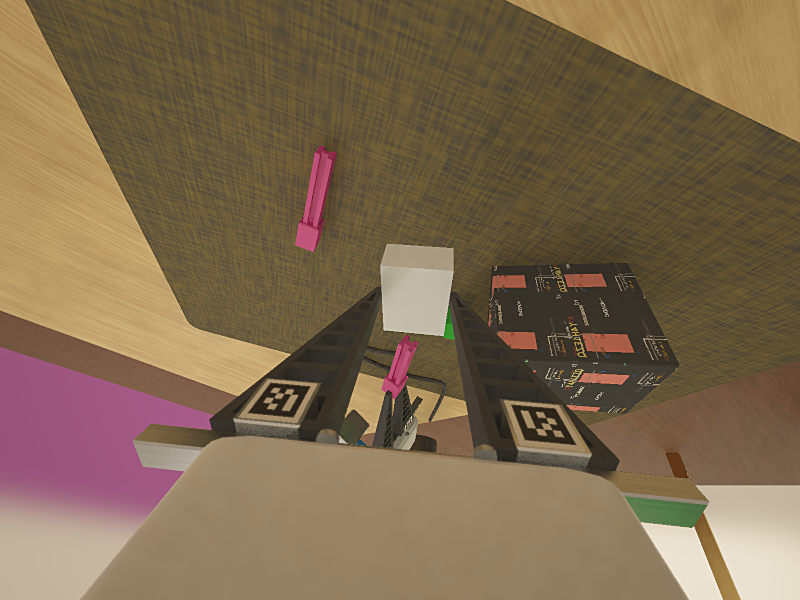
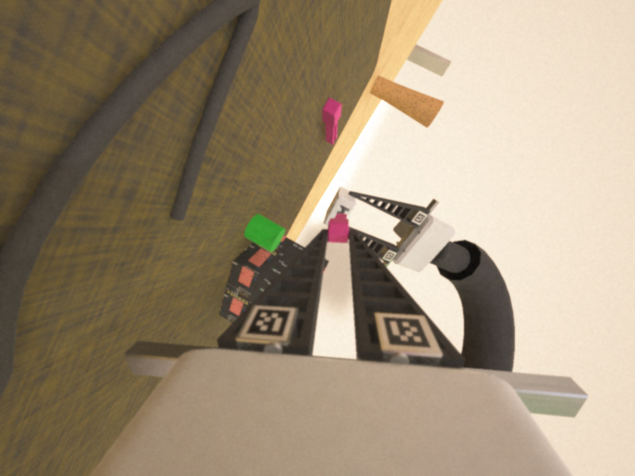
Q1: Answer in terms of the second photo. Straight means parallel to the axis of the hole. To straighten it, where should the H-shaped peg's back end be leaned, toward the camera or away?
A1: It should be leaned away from the camera.
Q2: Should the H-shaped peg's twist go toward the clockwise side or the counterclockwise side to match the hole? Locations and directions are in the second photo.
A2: clockwise
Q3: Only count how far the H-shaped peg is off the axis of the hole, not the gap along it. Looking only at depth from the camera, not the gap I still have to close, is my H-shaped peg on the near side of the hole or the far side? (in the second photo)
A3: It's on the far side.
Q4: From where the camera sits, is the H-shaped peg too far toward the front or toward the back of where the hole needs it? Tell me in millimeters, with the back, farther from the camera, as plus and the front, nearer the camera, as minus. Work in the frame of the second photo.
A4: +1.6 mm
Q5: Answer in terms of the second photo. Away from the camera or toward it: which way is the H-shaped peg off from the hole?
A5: away
